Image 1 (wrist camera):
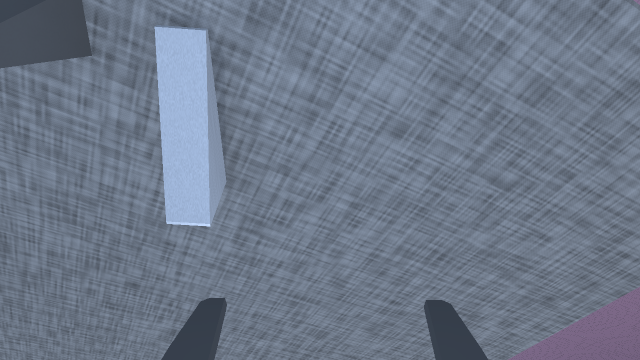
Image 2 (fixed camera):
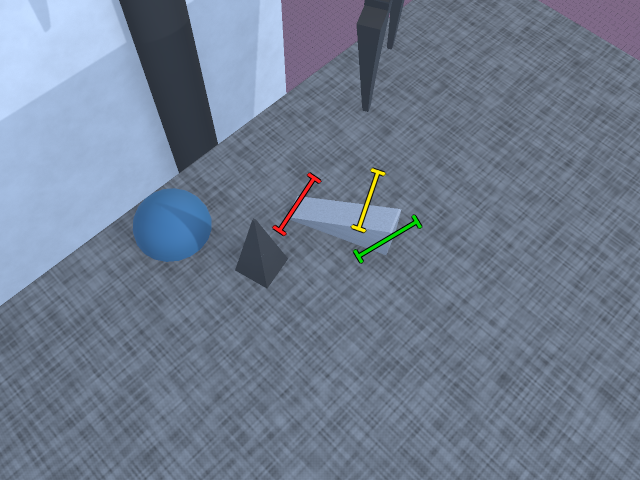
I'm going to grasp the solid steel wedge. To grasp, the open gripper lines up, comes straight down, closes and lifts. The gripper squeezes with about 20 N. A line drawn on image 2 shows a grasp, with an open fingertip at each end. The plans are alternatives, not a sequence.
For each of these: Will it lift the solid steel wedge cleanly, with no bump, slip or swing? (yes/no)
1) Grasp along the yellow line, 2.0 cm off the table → no
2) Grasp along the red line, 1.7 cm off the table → no
